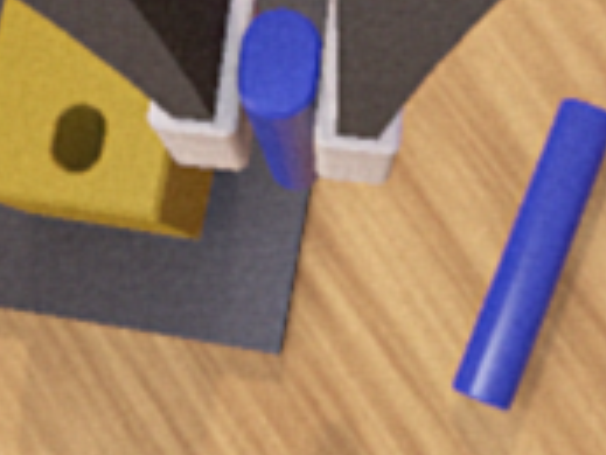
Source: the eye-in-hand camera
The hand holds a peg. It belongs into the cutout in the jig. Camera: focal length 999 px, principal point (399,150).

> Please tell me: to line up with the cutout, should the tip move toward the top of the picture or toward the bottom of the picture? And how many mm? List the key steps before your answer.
Tip at (298,154), cutout at (78,138)
Gap along the axis ≈ 2.3 mm
Pushed straight in, it lands at (300,157)
Its miss has a component of 21.3 px toward the bottom of the picture
Scale that way ≈ 6.04 px/mm
Offset = 21.3 / 6.04 = 3.5 mm
So: 3.5 mm up

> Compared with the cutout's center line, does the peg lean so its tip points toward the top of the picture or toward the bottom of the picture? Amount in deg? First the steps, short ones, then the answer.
Tip at (298,154)
50 mm back along its center line: (282,80)
If it were straight, that would be at (230,68)
The difference has a component of 12.5 px toward the bottom of the picture
At about 8.81 px/mm, that's 12.5 / 8.81 = 1.4 mm
Its rear end leans asin(1.4 / 50) = 2° that way, so its tip points toward the top of the picture
So: 2 deg up

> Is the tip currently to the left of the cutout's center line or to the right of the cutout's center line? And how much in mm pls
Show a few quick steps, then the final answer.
Tip at (298,154), cutout at (78,138)
Gap along the axis ≈ 2.3 mm
Pushed straight in, it lands at (300,157)
Its miss has a component of 223.1 px to the right
Scale that way ≈ 6.09 px/mm
Offset = 223.1 / 6.09 = 36.6 mm
So: 36.6 mm right

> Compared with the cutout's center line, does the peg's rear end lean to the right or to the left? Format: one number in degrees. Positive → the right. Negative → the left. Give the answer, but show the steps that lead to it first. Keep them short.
Tip at (298,154)
50 mm back along its center line: (282,80)
If it were straight, that would be at (230,68)
The difference has a component of 51.9 px to the right
At about 9.05 px/mm, that's 51.9 / 9.05 = 5.7 mm
Its rear end leans asin(5.7 / 50) = 7° that way, so its tip points to the left
So: 7

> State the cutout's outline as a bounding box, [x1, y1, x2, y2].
[50, 103, 106, 173]

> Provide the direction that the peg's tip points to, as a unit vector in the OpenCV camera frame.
[-0.07, 0.17, 0.98]

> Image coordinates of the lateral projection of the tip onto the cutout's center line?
(73,135)
